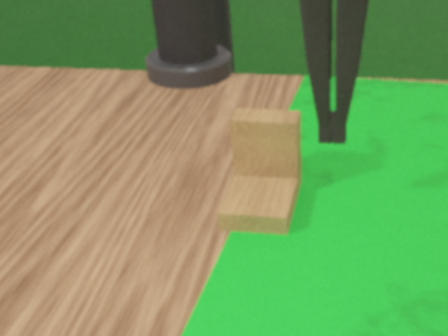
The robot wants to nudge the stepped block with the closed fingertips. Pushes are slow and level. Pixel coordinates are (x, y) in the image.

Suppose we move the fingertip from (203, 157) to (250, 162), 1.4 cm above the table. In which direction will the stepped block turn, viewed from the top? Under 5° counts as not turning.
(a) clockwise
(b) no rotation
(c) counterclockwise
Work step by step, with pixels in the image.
In the image, it goes mostly right.
The center of mass is at (264, 170). Projected to the push's height, it's at (265, 178).
The push's line passes above the center of mass.
Pushing right, above the center of mass, turns it clockwise.
Answer: a
